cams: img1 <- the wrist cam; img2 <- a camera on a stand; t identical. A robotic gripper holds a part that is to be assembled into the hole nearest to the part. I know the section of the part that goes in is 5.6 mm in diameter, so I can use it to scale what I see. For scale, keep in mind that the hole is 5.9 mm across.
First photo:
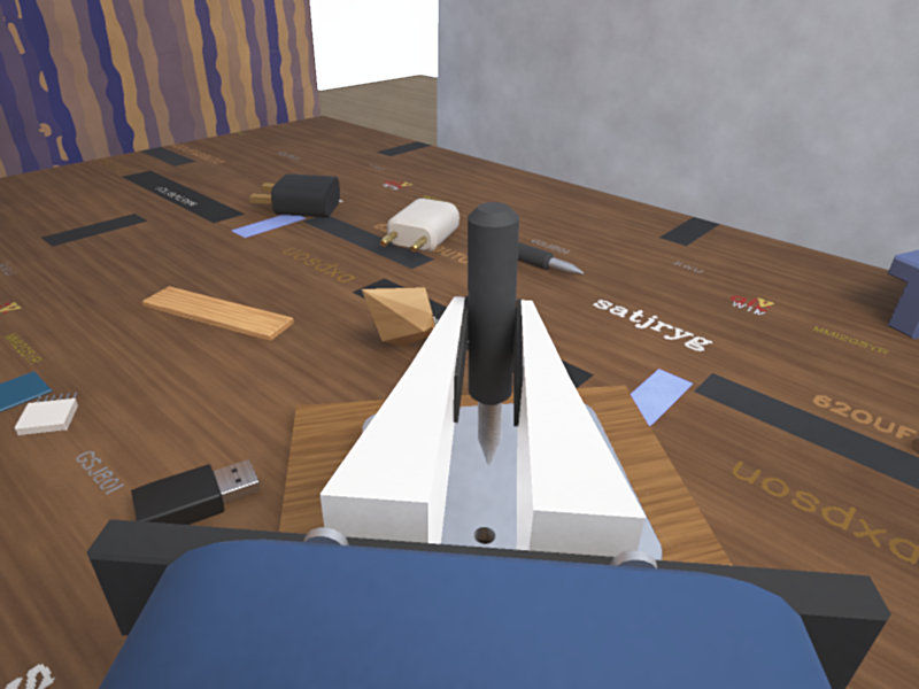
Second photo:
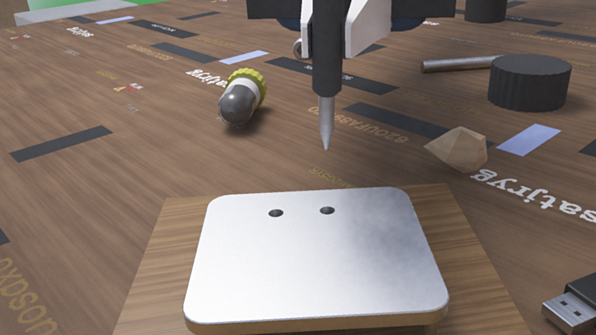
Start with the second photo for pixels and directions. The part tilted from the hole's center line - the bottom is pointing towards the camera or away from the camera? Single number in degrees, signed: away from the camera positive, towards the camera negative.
0

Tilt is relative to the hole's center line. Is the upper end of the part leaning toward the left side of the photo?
No

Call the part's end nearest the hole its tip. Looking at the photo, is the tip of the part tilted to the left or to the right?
To the left.

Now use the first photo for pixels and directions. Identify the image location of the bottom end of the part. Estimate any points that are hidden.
(489, 464)

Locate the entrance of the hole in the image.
(484, 535)

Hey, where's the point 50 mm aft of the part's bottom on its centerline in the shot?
(492, 284)

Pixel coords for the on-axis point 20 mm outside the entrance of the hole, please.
(488, 481)

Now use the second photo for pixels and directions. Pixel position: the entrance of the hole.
(327, 210)

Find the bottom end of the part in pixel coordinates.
(326, 149)

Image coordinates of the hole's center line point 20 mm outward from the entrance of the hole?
(326, 163)

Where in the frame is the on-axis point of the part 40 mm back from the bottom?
(327, 38)

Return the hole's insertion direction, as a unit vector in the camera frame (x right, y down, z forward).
[0.04, 0.89, 0.46]

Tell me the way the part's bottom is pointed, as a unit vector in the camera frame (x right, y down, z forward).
[0.01, 0.89, 0.46]

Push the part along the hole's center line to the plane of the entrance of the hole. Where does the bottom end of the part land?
(327, 210)

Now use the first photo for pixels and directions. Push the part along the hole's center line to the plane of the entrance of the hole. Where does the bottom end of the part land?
(484, 535)
